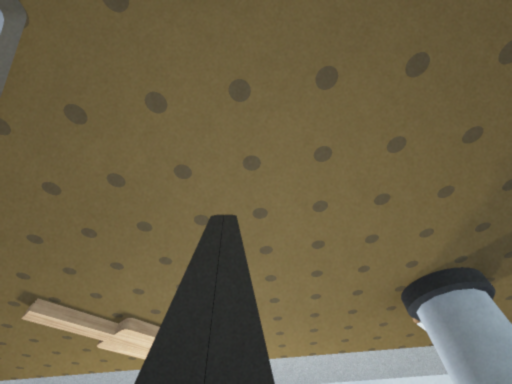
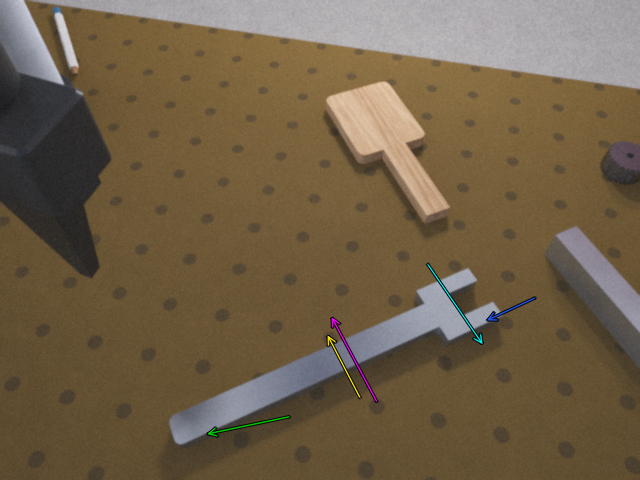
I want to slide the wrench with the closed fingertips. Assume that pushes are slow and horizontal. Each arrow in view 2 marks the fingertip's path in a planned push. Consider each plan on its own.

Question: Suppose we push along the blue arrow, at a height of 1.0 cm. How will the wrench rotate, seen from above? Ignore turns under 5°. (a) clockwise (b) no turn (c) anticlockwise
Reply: b

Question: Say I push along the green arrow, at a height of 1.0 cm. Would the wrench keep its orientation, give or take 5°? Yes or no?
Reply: Yes
